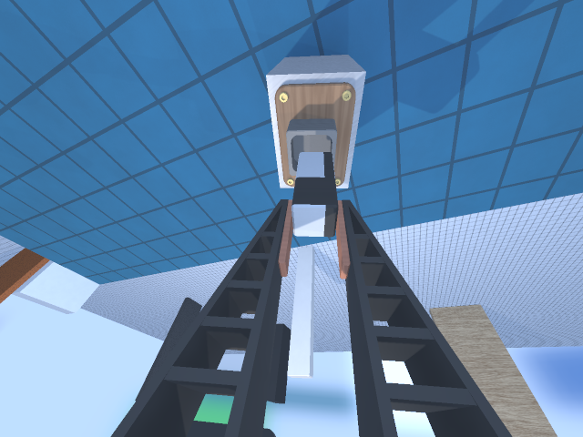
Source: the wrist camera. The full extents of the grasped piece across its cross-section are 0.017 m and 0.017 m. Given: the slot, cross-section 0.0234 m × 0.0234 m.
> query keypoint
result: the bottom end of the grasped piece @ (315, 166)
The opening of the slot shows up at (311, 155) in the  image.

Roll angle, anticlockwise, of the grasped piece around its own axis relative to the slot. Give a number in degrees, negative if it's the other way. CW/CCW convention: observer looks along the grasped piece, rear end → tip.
0

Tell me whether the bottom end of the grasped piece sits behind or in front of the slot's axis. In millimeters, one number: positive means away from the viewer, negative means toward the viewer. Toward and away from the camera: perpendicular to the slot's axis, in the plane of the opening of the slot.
-1
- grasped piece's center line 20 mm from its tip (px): (315, 188)
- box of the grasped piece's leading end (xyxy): [300, 152, 331, 179]
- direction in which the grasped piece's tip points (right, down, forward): [0.07, -0.70, 0.71]
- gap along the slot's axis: 14 mm
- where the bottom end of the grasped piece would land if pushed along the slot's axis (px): (315, 154)
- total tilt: 0 degrees
